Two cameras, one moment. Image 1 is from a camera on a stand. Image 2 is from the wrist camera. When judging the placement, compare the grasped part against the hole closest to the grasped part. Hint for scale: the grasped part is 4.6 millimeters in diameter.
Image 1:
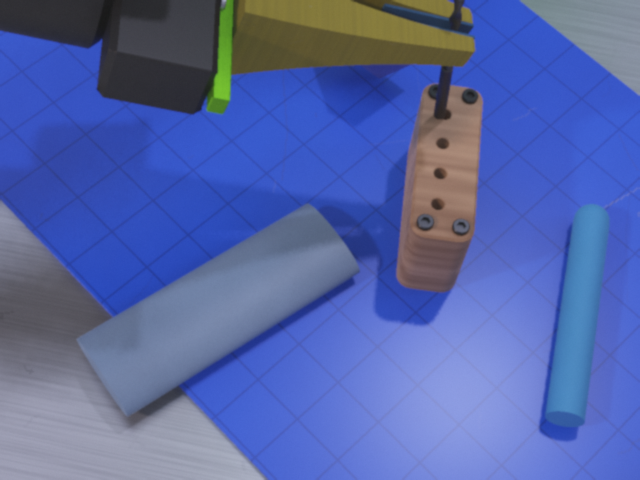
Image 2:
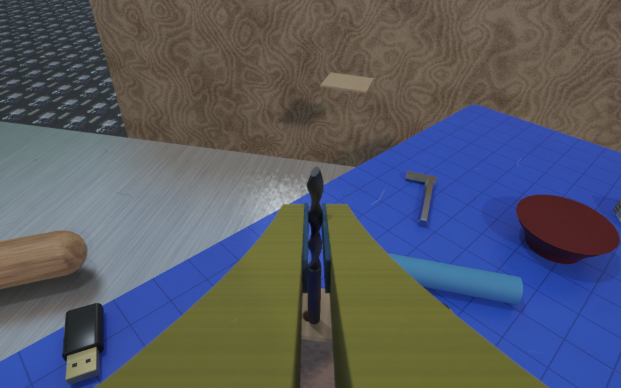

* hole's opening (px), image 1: (445, 114)
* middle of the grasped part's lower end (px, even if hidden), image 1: (439, 115)
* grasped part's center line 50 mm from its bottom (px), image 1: (452, 32)
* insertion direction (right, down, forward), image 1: [-0.07, 0.47, 0.88]
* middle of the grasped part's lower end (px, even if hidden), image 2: (314, 319)
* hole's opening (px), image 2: (309, 315)
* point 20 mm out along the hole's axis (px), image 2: (310, 280)
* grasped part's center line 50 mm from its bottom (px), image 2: (314, 222)
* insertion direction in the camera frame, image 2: [-0.03, 0.80, 0.60]
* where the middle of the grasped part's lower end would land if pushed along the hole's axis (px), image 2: (313, 321)
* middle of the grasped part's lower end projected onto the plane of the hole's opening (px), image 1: (438, 117)
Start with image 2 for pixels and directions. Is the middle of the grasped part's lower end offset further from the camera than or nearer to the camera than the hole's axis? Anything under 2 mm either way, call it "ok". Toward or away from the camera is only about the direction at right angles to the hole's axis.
nearer
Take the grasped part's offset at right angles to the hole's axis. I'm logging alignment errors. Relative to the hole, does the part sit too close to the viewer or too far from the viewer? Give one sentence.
It sits too close to the viewer.
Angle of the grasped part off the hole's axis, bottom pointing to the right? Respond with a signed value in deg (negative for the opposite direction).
1
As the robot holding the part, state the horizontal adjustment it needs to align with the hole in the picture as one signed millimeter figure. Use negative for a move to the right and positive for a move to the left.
+1.7 mm
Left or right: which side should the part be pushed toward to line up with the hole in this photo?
left
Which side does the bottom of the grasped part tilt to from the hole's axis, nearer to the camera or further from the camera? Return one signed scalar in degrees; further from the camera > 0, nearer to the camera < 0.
3
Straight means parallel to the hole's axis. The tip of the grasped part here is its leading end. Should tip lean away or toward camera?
toward
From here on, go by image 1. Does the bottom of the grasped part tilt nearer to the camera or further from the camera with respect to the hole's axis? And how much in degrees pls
nearer, 1 degree
